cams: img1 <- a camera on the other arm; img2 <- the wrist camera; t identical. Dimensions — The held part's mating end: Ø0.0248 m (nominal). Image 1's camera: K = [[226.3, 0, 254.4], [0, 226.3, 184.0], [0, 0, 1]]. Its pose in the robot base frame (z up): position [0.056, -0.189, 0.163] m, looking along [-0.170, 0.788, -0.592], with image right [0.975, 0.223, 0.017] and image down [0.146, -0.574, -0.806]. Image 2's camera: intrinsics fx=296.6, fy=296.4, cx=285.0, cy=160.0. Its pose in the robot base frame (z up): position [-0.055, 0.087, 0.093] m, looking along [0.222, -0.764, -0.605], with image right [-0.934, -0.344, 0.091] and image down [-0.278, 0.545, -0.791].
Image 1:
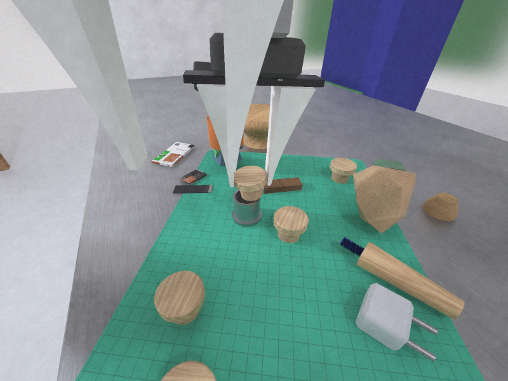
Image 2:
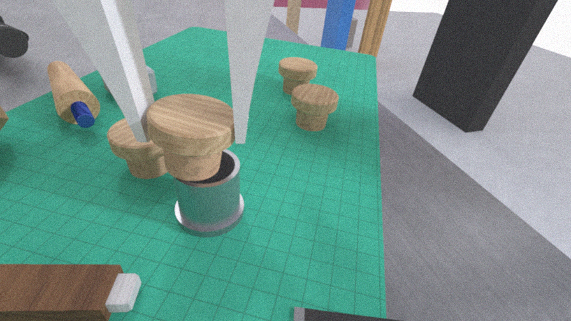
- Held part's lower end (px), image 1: (251, 193)
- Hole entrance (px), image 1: (246, 196)
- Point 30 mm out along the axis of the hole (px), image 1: (246, 173)
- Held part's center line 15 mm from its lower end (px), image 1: (250, 182)
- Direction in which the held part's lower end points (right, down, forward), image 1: [0.09, 0.78, 0.62]
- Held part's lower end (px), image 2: (193, 163)
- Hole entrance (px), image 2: (206, 165)
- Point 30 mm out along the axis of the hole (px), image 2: (201, 105)
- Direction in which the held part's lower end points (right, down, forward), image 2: [-0.20, 0.79, 0.58]
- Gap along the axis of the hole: 1.5 mm
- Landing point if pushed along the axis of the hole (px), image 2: (193, 166)
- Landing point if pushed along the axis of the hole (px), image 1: (251, 194)
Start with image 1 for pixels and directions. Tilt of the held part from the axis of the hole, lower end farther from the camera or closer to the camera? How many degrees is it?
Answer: 2 deg farther
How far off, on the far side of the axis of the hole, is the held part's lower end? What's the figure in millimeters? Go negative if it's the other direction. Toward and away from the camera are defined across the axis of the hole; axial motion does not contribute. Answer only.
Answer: +2.2
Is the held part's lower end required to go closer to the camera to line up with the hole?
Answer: Yes
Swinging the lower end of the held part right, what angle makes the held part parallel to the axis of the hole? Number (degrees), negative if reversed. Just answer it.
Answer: -6
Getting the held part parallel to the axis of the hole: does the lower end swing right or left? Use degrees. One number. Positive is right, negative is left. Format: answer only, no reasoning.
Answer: -6
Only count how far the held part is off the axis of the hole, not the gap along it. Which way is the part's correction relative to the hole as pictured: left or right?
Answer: Left
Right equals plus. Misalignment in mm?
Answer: 5.4 mm
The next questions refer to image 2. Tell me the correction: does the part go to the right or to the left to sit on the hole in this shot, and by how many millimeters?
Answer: To the right, 5.8 millimeters
